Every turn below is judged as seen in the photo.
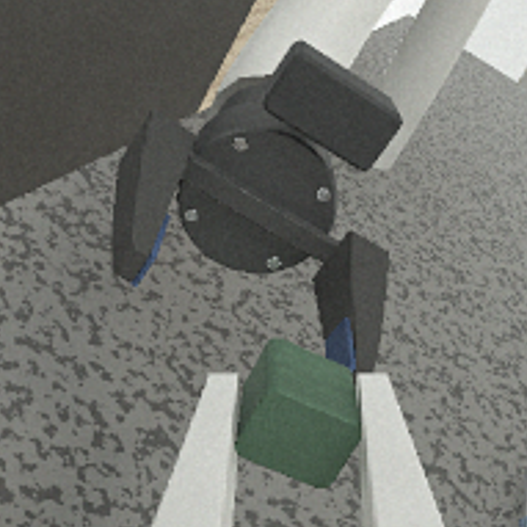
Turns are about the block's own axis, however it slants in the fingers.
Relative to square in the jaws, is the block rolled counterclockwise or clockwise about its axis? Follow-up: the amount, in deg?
Clockwise, 27°
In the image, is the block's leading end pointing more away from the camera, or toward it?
Away
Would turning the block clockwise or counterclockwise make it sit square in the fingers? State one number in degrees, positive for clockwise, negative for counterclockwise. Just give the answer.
-27
